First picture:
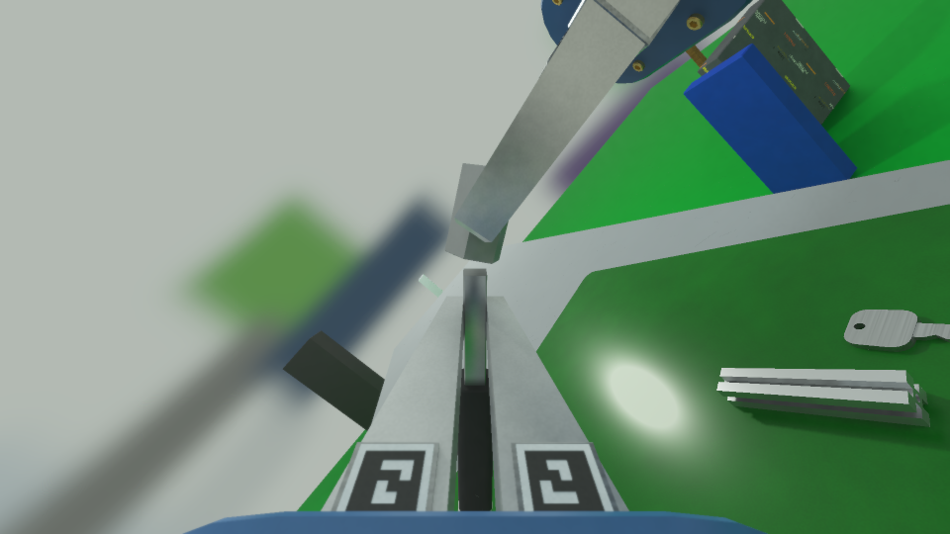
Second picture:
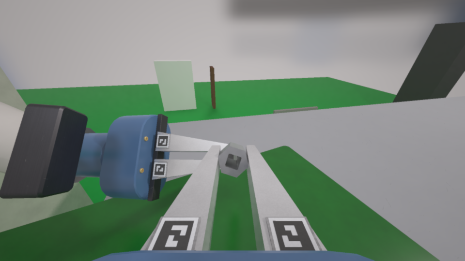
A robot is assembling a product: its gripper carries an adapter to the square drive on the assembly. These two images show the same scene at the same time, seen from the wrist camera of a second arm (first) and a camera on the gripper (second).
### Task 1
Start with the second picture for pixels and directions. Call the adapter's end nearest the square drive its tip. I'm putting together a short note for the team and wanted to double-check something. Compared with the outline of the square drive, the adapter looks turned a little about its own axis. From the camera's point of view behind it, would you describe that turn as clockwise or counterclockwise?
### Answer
Clockwise
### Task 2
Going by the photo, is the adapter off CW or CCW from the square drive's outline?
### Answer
It's off 18° CW.
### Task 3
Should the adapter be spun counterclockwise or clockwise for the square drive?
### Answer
Counterclockwise
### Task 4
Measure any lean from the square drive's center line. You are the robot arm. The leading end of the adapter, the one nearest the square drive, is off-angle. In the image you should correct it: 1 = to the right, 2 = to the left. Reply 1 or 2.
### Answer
1
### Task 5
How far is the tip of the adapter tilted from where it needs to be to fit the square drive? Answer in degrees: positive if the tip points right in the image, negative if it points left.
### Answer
-5°
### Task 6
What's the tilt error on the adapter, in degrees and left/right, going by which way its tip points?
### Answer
5° left
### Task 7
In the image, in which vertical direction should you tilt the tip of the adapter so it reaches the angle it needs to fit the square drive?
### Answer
Down
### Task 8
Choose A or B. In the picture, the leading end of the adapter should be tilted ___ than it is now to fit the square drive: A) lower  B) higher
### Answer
A
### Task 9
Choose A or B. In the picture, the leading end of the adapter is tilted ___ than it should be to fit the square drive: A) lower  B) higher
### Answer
B
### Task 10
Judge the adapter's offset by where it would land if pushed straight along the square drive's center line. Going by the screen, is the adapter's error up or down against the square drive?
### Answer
The error is up on the screen.
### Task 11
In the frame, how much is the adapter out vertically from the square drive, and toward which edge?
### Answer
1.0 mm, toward the top edge
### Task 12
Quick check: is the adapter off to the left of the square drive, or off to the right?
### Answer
It's off to the right.
